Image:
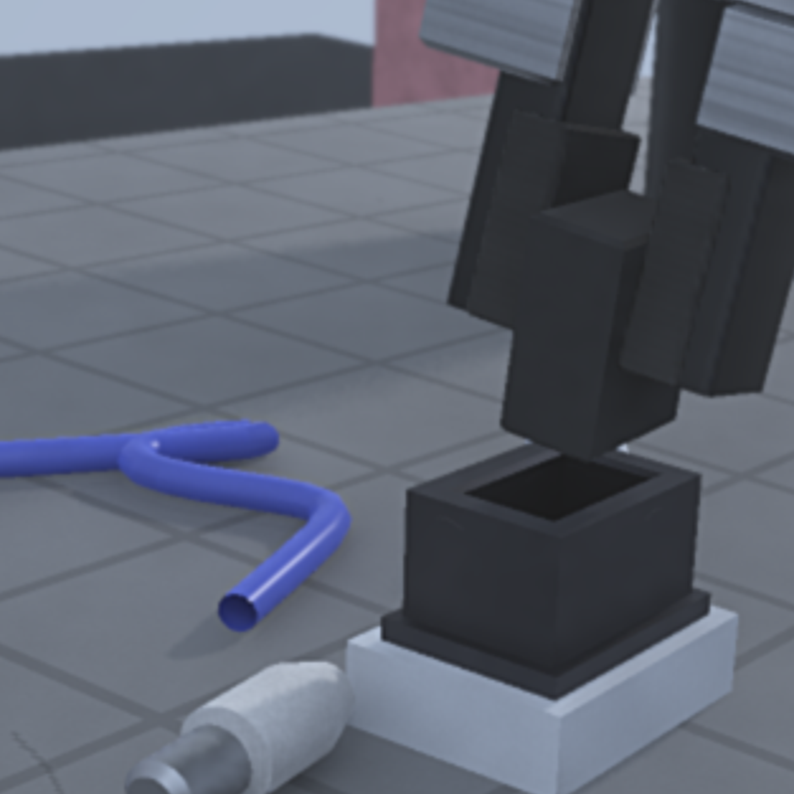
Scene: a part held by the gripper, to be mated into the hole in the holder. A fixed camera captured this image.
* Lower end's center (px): (589, 428)
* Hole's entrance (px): (558, 481)
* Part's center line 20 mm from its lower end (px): (612, 288)
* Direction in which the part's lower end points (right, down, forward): [-0.21, 0.89, 0.40]
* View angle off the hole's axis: 70 degrees
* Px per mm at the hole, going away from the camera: 2.5
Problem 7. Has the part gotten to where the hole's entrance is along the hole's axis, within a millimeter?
No
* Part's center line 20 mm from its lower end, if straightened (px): (597, 284)
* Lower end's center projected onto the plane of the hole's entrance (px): (585, 488)
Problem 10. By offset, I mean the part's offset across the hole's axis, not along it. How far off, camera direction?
2 mm too close to the camera.
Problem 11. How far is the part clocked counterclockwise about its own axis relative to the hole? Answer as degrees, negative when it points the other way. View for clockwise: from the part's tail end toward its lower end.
4
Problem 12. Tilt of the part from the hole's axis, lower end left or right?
Left
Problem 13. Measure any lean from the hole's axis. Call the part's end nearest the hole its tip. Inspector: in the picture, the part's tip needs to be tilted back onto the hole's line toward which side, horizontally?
Right
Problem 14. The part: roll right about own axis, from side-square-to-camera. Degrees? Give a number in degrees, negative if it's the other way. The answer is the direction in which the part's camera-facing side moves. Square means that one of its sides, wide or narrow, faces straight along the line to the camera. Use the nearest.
-29
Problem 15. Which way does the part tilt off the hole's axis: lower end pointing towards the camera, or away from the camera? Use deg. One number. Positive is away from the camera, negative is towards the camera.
3
